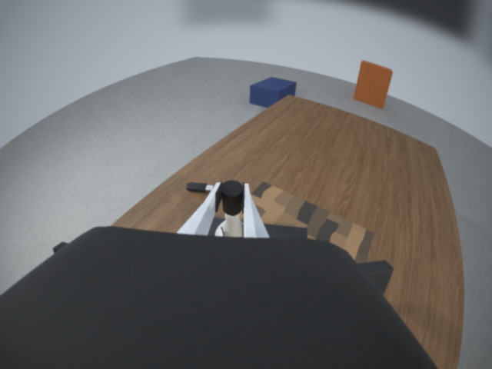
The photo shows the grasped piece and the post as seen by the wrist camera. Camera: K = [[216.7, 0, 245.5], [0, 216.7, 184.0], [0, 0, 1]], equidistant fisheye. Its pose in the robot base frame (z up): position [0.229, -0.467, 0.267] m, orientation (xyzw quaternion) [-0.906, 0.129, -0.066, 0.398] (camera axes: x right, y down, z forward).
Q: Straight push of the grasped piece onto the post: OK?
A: Yes. It's lined up and straight, so guide it straight on.
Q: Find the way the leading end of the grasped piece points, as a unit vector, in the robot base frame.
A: [0.00, 0.08, -1.00]
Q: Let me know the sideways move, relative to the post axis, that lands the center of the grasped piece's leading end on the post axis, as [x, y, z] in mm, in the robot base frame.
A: [-0.1, -0.3, 0.0]
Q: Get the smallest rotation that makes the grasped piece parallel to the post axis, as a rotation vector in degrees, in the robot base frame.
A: [0, 0, 0]
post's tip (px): [232, 211]
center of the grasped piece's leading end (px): [232, 207]
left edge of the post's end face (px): [225, 211]
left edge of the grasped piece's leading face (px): [222, 207]
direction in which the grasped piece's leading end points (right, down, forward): [-0.04, 0.68, 0.73]
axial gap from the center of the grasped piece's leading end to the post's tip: 4.3 mm
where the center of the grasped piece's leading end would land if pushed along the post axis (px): [232, 210]
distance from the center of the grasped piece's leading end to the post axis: 0.3 mm
